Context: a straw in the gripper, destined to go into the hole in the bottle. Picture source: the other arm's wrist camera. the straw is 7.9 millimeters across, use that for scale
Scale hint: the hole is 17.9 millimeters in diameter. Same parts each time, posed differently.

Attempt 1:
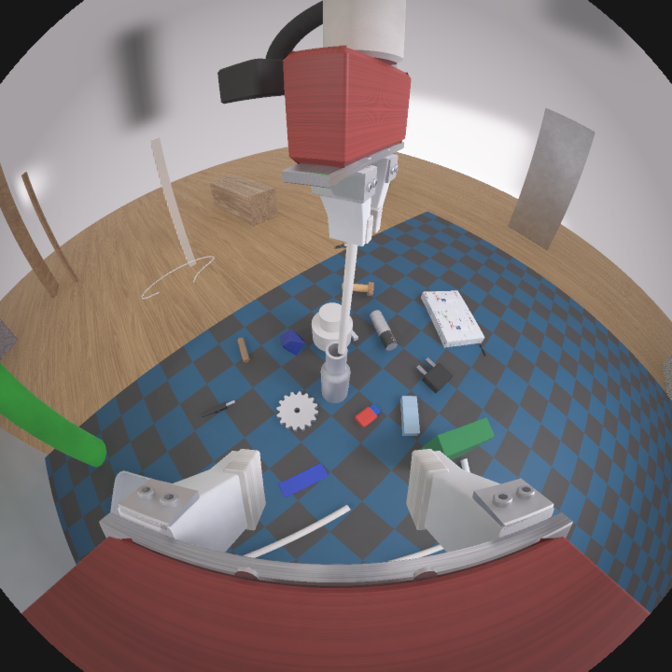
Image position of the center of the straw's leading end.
(341, 351)
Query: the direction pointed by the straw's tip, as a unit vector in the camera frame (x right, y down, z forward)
[-0.05, 0.63, 0.77]

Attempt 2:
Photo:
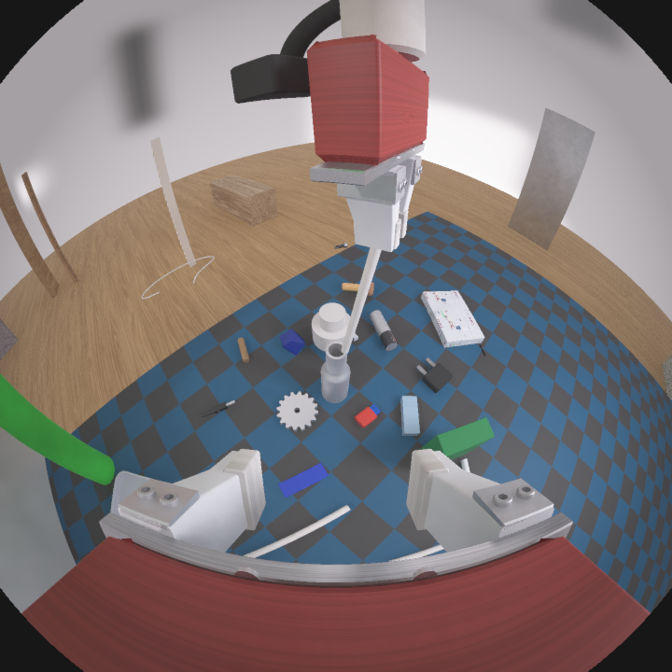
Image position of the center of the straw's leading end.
(344, 350)
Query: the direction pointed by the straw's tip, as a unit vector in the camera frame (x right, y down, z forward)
[-0.14, 0.58, 0.81]

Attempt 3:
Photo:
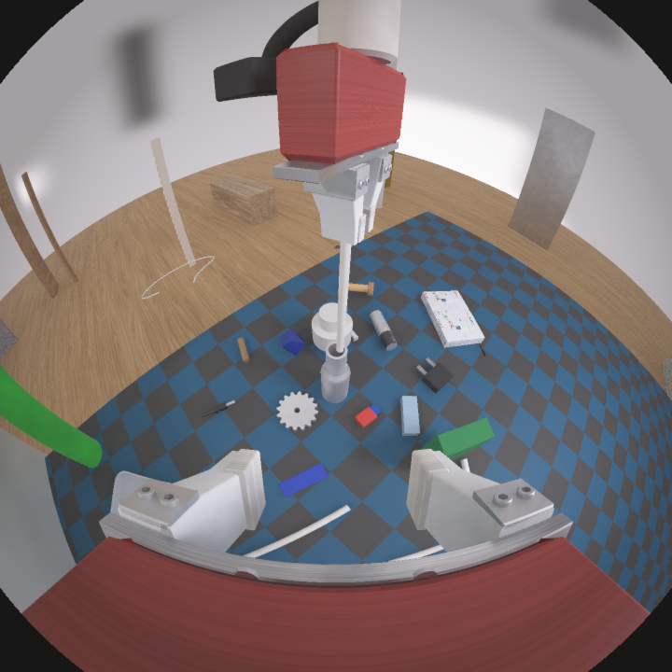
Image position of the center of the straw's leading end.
(339, 349)
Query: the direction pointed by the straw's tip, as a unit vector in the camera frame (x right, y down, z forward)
[-0.02, 0.62, 0.78]

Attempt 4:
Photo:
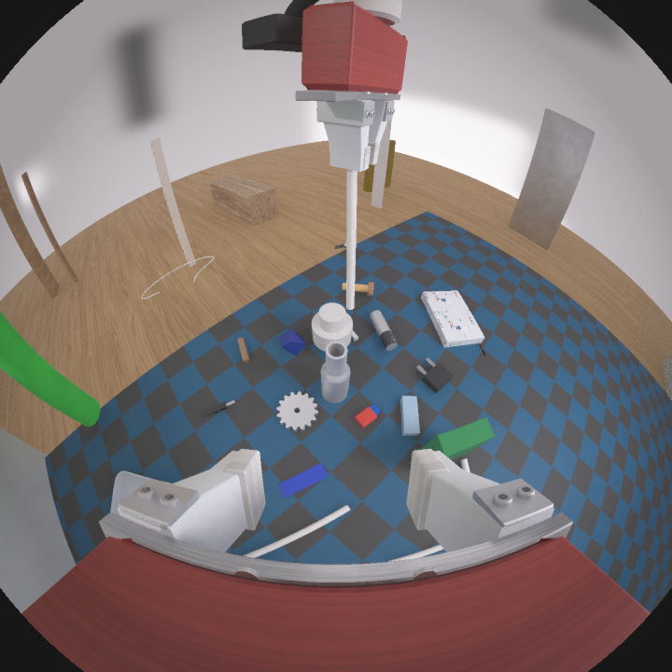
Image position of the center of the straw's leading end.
(350, 307)
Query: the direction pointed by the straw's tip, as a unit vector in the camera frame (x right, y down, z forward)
[0.02, 0.72, 0.69]

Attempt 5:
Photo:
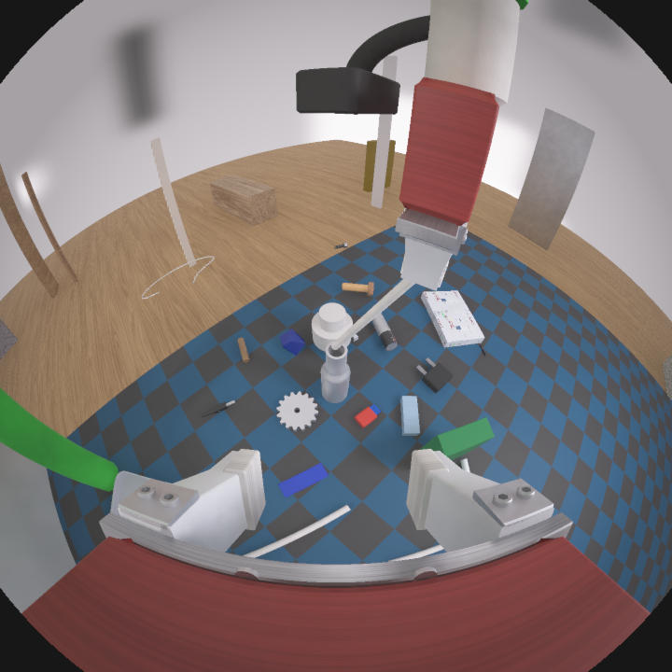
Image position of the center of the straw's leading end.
(334, 346)
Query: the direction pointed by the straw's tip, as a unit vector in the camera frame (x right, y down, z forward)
[-0.42, 0.40, 0.81]

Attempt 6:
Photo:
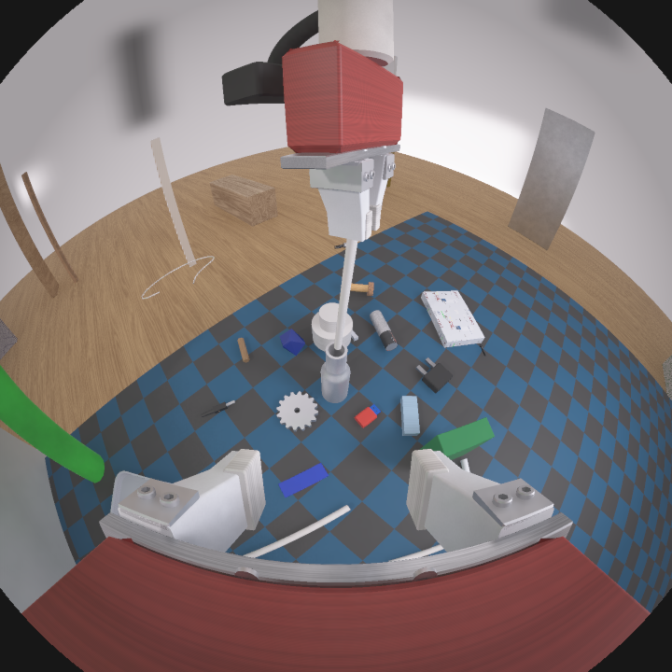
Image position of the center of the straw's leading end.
(337, 346)
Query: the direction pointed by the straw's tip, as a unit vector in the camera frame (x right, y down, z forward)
[-0.08, 0.61, 0.79]

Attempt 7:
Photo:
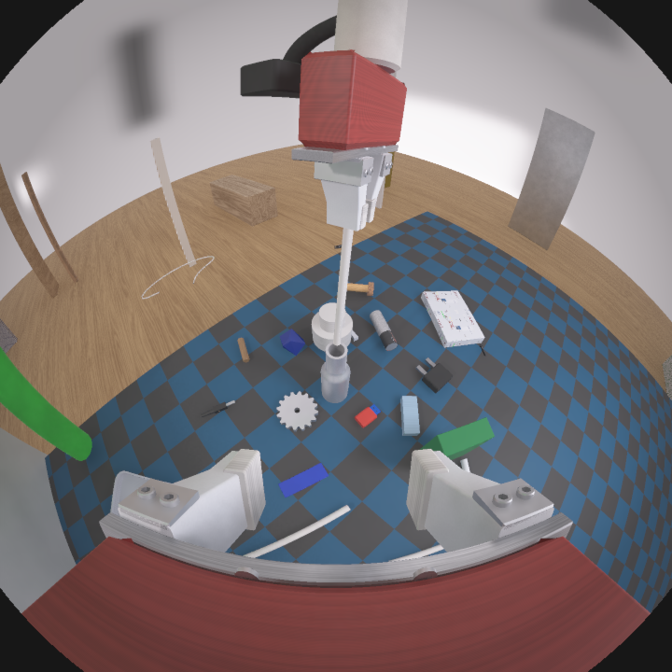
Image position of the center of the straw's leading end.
(336, 342)
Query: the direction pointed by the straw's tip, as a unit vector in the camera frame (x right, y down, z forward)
[-0.06, 0.67, 0.74]
